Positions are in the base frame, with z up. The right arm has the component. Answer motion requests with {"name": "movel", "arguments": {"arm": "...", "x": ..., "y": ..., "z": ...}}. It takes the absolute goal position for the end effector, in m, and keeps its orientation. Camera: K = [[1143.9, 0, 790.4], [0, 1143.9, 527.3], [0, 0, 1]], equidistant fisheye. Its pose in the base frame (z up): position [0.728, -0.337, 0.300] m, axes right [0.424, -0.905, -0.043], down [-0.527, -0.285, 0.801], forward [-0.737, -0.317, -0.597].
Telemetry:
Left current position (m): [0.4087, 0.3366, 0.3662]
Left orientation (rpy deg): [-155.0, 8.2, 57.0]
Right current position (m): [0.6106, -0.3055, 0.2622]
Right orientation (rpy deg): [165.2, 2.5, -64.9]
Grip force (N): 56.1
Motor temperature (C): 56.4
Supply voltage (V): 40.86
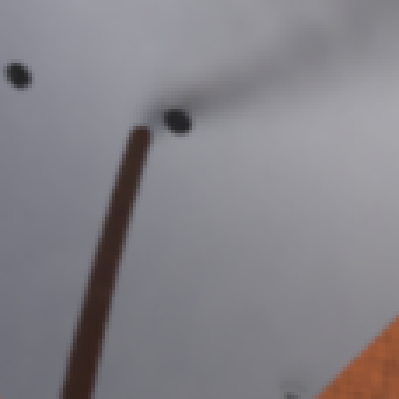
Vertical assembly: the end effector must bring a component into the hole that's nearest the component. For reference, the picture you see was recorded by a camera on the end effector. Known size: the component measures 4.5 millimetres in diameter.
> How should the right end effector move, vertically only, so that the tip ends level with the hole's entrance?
{"name": "movel", "arguments": {"arm": "right", "x": 0.6106, "y": -0.3055, "z": 0.2583}}
